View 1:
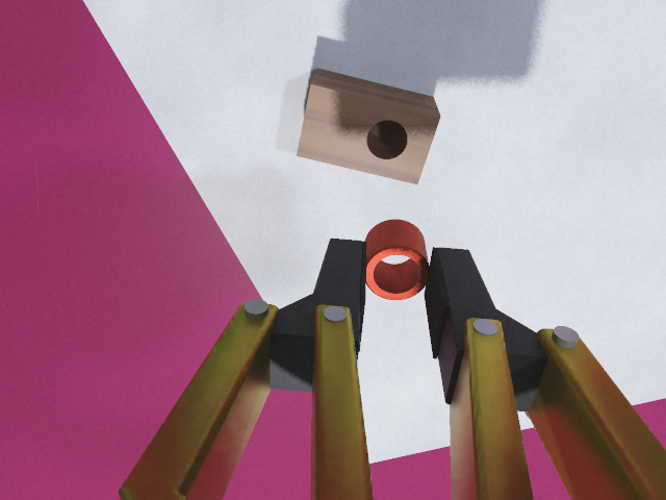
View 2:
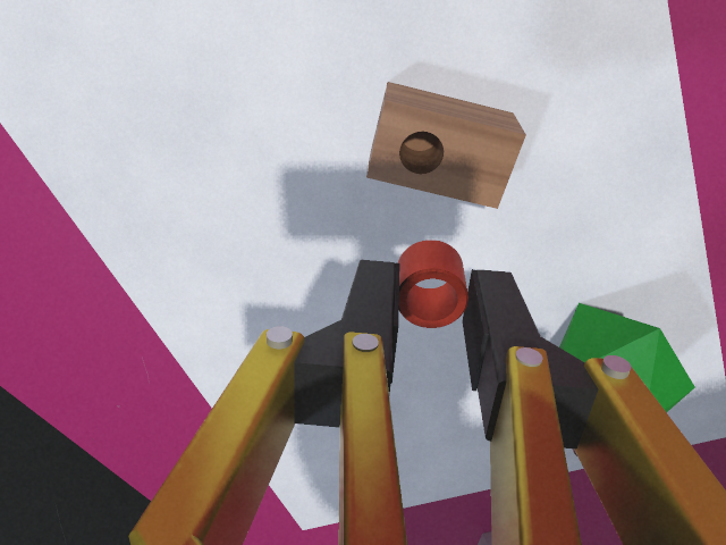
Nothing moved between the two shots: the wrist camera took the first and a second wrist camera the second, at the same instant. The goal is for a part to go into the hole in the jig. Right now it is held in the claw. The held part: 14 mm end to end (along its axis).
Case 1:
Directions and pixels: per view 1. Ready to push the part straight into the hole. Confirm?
Yes. It's lined up and straight, so push it straight in.
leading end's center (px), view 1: (394,246)
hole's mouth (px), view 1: (387,140)
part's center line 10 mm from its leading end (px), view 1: (395,265)
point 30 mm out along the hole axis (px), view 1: (389,168)
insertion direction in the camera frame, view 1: [0.06, -0.51, 0.86]
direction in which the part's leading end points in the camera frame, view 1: [0.06, -0.51, 0.86]
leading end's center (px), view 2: (429,269)
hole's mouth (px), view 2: (421,153)
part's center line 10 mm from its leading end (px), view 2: (431,290)
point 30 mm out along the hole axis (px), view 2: (423,183)
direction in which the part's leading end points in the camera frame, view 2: [0.06, -0.51, 0.86]
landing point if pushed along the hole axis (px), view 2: (421,153)
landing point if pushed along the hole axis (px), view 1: (386,140)
